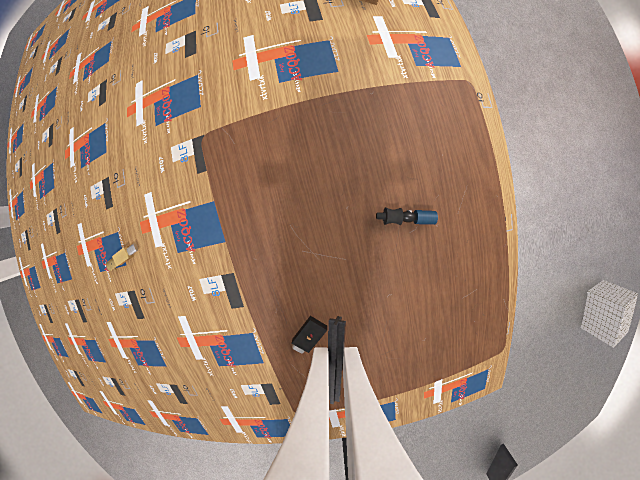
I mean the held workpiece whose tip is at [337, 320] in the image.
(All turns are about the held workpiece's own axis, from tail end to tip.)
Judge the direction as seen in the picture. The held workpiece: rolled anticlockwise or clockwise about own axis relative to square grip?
clockwise

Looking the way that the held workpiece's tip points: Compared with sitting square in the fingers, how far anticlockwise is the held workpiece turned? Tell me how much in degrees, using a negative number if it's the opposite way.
19

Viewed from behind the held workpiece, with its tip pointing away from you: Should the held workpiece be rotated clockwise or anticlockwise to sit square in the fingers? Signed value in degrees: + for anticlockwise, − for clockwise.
-19
